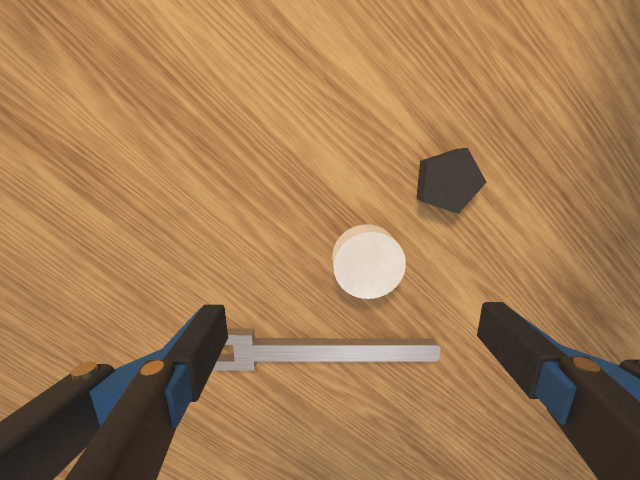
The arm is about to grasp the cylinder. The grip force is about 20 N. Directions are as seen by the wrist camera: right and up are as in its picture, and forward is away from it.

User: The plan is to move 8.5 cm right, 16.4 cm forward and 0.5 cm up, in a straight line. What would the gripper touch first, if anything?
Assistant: The cylinder

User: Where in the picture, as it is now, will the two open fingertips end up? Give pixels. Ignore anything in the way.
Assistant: [380, 264] and [473, 264]

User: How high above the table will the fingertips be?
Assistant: 0.1 cm
